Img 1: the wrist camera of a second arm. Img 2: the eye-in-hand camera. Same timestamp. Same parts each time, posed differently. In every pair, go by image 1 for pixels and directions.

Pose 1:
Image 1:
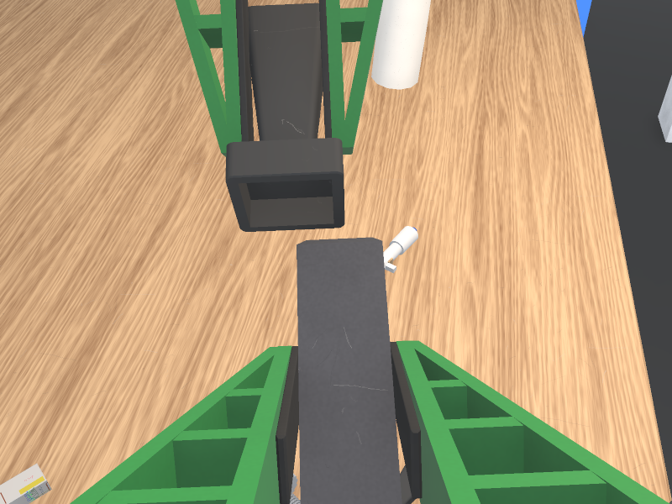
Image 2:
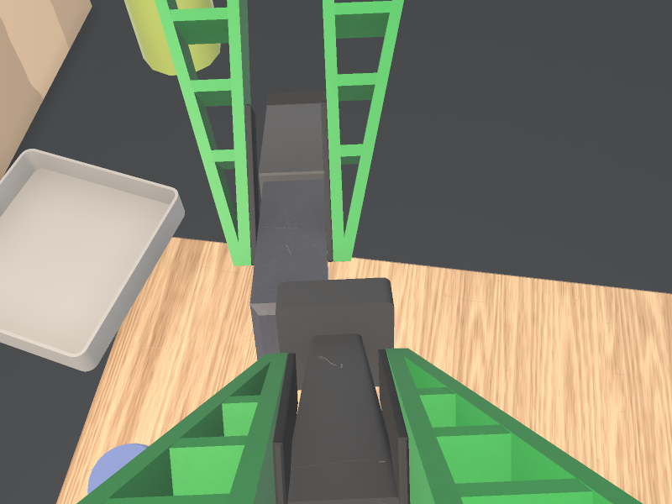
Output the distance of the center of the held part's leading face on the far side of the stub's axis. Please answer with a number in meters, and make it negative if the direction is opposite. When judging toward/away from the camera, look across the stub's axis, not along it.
-0.0101
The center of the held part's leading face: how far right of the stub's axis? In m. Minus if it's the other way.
-0.0111
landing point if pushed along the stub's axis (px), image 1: (288, 233)
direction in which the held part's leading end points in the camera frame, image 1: [0.04, 0.90, -0.44]
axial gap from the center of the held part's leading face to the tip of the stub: 0.0072 m

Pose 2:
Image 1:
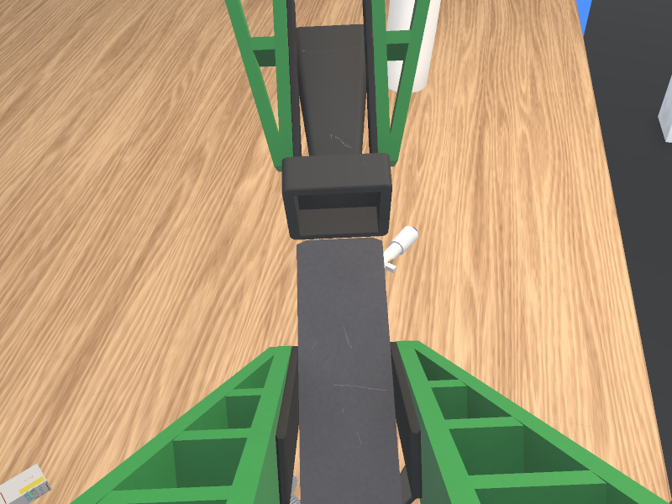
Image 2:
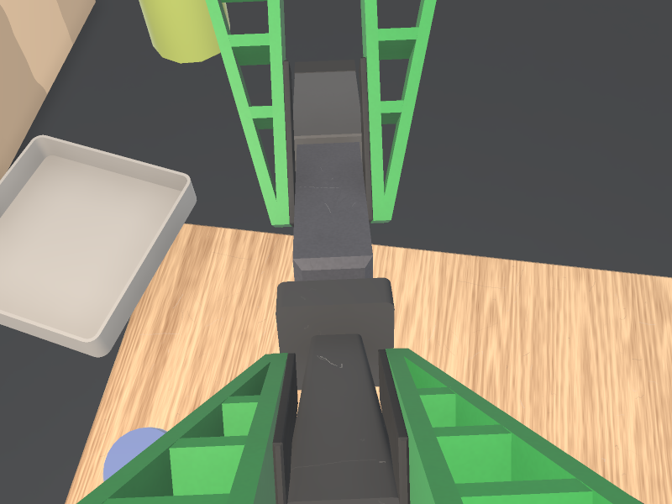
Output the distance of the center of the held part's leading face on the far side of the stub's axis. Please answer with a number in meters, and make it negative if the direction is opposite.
0.0000
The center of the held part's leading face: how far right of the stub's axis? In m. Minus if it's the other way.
0.0000
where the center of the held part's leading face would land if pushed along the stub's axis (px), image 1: (339, 253)
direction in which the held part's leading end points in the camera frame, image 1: [0.04, 0.90, -0.44]
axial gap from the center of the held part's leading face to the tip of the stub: 0.0100 m

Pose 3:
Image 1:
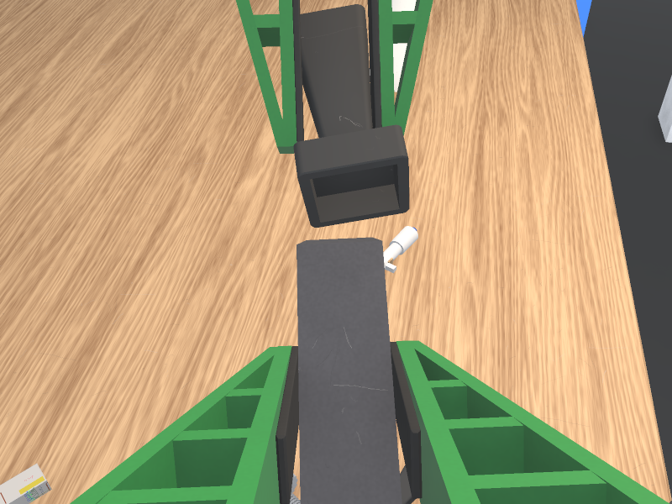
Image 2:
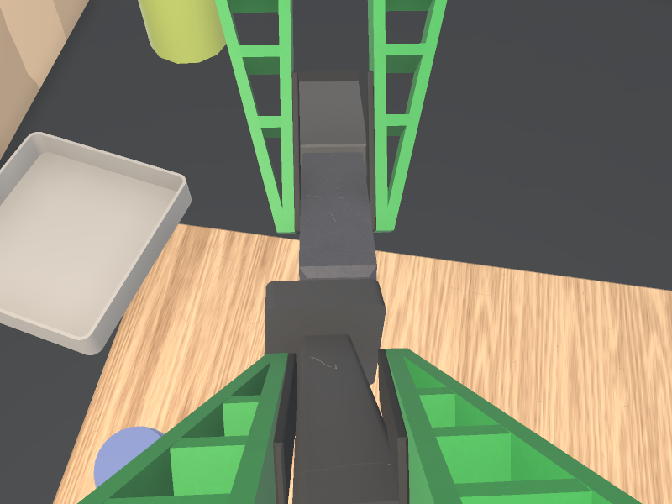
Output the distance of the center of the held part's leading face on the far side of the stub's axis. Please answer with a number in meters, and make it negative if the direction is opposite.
-0.0045
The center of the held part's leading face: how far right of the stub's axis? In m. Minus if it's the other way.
0.0046
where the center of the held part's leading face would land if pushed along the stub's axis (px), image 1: (359, 243)
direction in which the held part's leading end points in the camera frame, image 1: [0.14, 0.88, -0.46]
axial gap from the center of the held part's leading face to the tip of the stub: 0.0124 m

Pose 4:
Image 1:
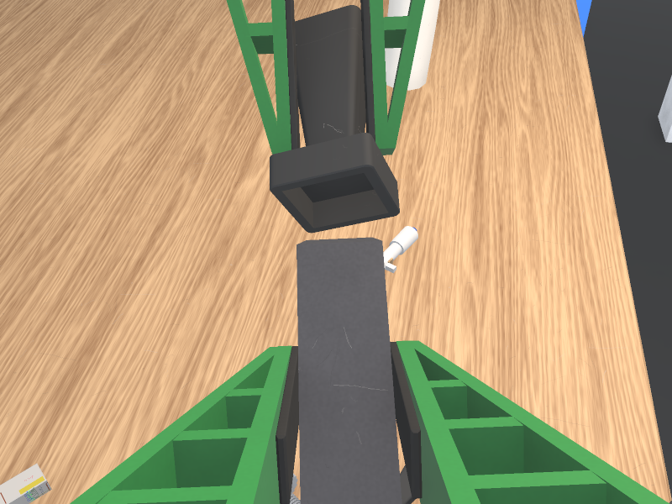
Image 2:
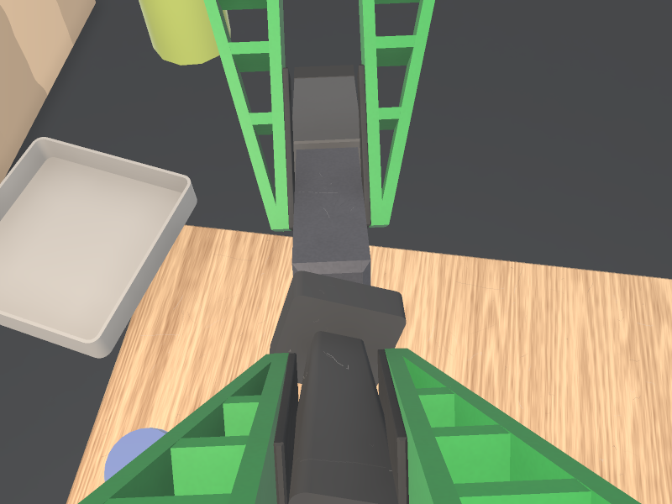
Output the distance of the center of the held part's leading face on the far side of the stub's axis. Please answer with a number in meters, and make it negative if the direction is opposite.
-0.0026
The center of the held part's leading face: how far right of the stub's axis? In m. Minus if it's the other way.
-0.0001
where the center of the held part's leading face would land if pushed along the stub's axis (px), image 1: (339, 248)
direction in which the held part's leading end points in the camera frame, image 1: [0.04, 0.90, -0.44]
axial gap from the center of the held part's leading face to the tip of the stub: 0.0118 m

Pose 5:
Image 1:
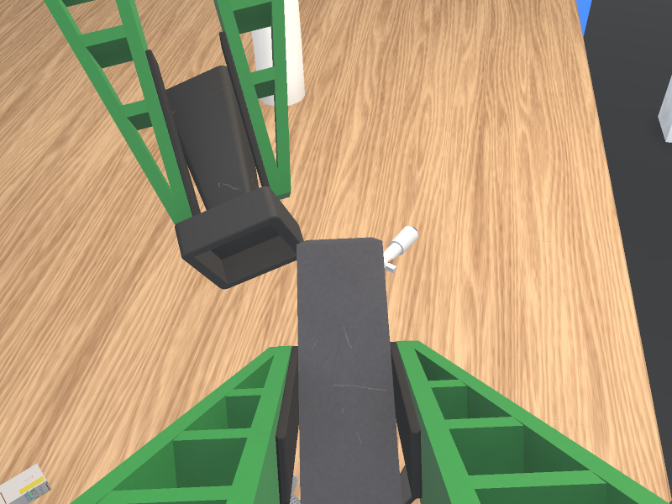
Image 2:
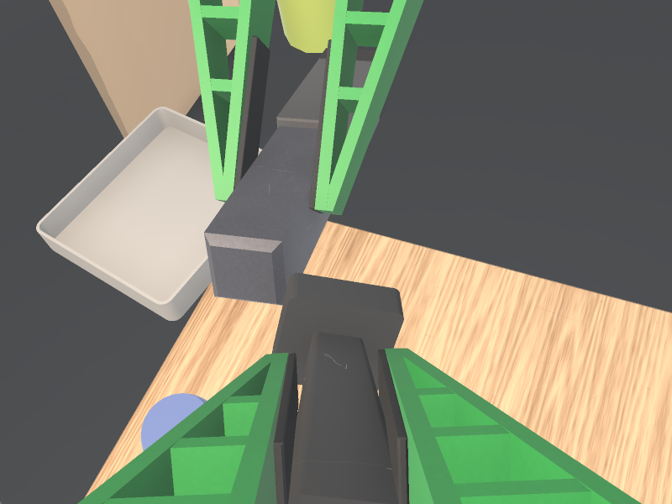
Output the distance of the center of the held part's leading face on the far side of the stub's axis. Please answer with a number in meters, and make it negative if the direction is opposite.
0.0087
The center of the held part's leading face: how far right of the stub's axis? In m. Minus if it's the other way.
-0.0214
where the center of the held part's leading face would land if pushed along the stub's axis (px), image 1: (247, 270)
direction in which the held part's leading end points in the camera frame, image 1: [0.30, 0.85, -0.44]
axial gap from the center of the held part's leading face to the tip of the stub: 0.0037 m
